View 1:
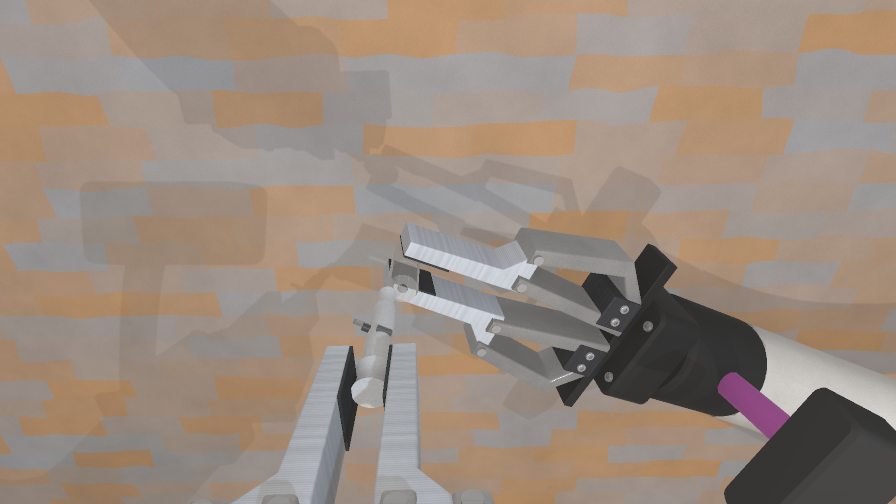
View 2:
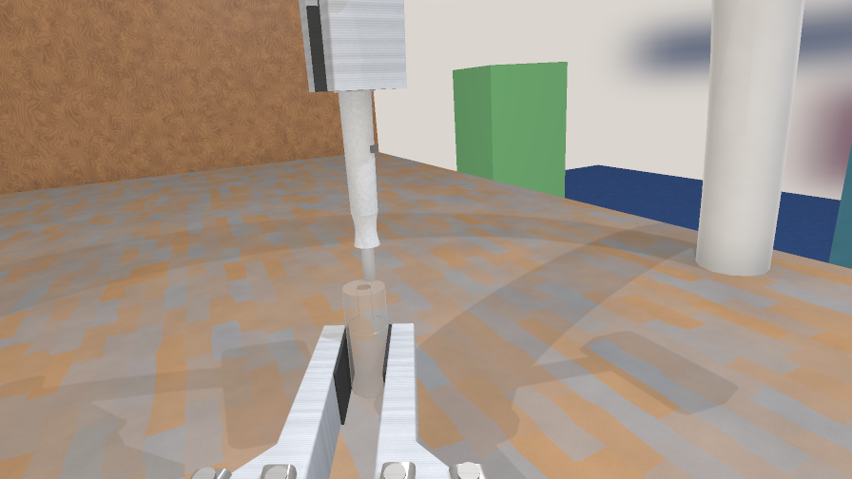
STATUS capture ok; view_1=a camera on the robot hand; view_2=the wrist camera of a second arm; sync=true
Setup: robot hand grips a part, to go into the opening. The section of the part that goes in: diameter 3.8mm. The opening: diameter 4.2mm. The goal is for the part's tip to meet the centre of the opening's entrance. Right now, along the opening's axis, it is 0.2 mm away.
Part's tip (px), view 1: (389, 281)
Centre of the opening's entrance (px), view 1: (402, 288)
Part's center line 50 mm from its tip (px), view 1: (376, 360)
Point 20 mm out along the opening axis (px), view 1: (399, 316)
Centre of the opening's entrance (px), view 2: (363, 287)
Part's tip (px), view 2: (369, 278)
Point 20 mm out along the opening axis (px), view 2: (358, 221)
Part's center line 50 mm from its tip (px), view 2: (356, 110)
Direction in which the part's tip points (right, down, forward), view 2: [0.04, 0.95, 0.30]
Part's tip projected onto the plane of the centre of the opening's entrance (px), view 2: (369, 278)
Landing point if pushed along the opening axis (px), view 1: (389, 280)
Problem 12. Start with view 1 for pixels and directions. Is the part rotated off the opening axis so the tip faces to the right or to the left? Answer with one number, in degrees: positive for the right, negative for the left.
0
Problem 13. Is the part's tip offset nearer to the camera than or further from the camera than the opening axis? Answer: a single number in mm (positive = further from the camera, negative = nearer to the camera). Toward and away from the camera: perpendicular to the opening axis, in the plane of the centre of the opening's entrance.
-2.8
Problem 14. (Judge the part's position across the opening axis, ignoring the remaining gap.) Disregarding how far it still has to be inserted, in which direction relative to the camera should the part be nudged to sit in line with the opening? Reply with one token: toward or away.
away
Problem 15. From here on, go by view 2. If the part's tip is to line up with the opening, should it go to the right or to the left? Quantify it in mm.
Left, 2.0 mm
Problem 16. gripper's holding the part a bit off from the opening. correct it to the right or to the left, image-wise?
to the left
